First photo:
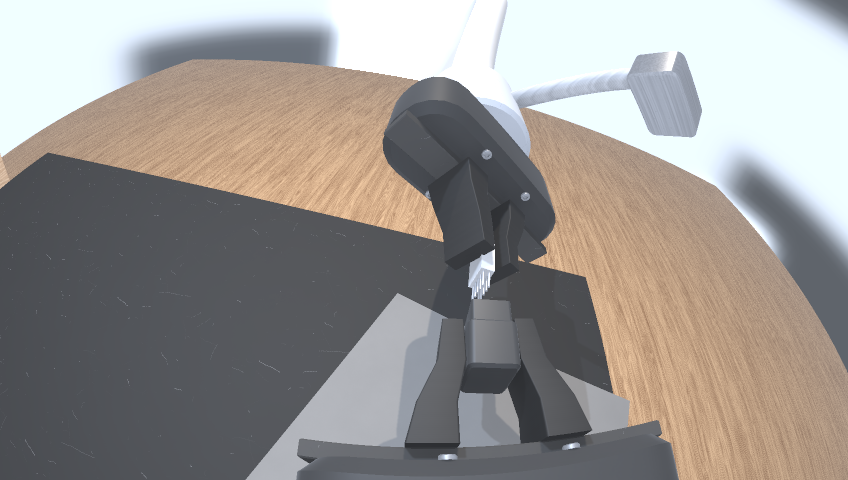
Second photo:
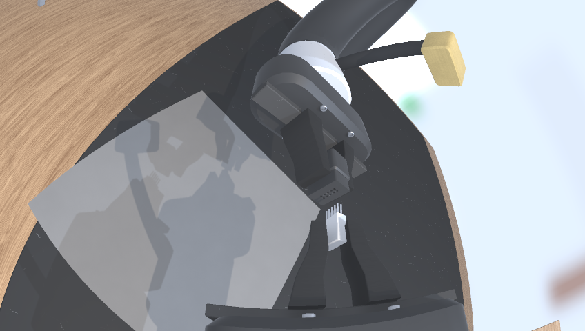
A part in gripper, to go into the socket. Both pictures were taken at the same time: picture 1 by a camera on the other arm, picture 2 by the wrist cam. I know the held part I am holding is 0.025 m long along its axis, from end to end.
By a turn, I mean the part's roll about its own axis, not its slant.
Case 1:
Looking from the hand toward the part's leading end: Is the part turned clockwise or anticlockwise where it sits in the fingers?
Clockwise
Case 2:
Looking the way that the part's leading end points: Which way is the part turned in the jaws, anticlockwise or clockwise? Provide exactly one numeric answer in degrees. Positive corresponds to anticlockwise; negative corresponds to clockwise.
-29
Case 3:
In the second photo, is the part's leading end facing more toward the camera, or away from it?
Away
